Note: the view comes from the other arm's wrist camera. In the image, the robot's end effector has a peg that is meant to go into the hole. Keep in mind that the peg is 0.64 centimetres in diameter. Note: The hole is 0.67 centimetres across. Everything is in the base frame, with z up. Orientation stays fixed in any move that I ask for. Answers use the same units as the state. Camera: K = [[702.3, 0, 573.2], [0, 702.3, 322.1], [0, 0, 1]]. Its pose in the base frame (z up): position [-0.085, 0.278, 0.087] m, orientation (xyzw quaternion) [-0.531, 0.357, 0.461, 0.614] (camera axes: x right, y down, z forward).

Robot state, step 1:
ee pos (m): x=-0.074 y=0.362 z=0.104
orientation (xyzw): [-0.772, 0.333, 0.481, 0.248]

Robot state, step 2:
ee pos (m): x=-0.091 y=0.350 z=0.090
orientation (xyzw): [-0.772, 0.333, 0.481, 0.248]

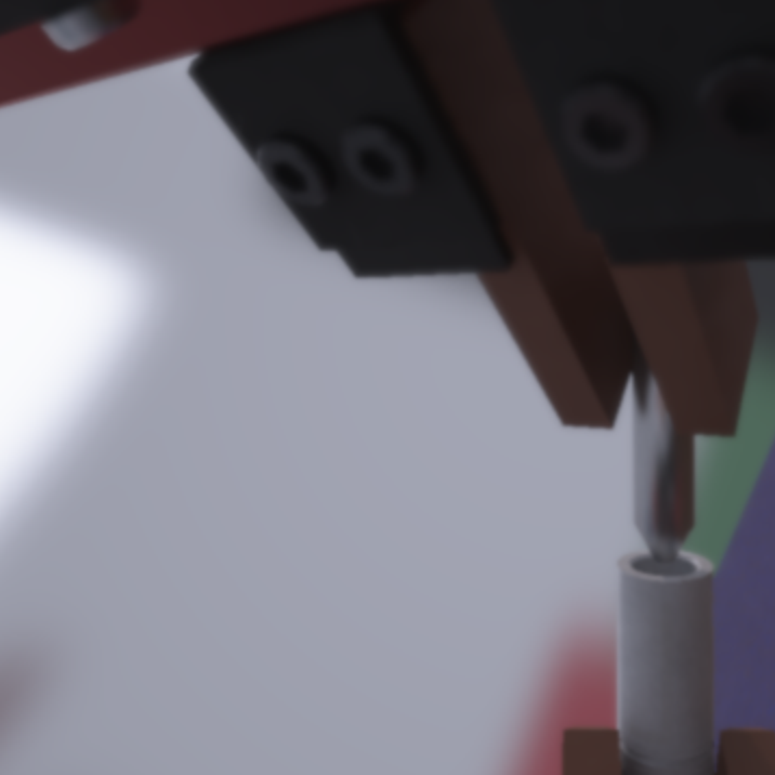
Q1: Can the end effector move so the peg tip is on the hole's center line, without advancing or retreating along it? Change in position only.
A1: x=0.000 y=0.000 z=0.000
